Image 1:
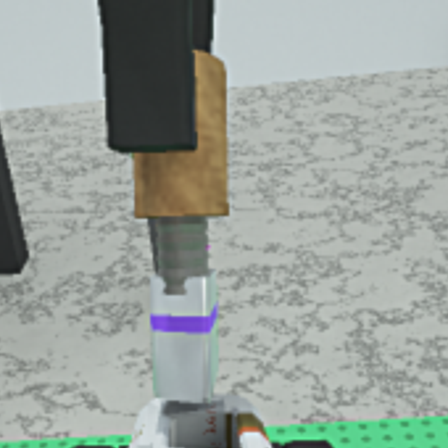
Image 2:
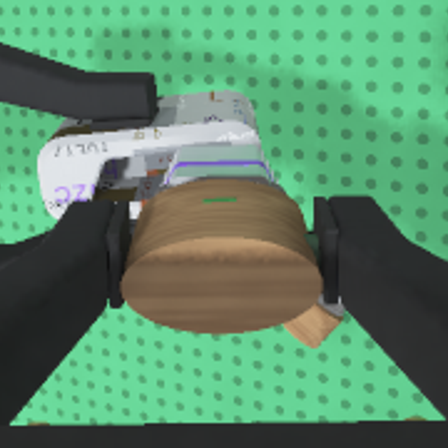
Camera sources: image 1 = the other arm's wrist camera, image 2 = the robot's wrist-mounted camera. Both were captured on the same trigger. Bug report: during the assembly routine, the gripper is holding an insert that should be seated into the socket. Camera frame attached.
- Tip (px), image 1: (187, 387)
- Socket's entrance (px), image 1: (203, 428)
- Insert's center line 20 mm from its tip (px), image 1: (184, 290)
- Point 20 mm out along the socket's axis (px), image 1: (200, 318)
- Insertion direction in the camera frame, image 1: [0.03, 0.99, 0.12]
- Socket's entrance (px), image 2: (147, 179)
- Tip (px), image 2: (219, 166)
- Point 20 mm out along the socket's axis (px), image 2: (139, 208)
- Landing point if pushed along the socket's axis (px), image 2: (219, 161)
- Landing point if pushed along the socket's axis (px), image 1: (187, 404)
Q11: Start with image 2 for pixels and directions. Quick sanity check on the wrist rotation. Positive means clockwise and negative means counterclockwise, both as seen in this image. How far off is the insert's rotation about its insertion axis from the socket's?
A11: 4°
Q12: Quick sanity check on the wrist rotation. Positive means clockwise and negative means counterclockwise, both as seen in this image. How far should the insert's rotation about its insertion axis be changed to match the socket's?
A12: -4°
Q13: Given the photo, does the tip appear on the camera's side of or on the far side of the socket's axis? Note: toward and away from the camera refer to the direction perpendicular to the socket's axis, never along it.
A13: Camera's side
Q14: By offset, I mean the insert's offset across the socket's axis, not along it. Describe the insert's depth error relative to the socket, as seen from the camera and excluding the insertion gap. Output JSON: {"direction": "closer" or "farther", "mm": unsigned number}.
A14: {"direction": "closer", "mm": 7}
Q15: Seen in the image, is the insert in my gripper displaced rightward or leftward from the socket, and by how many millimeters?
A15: Rightward, 18 mm
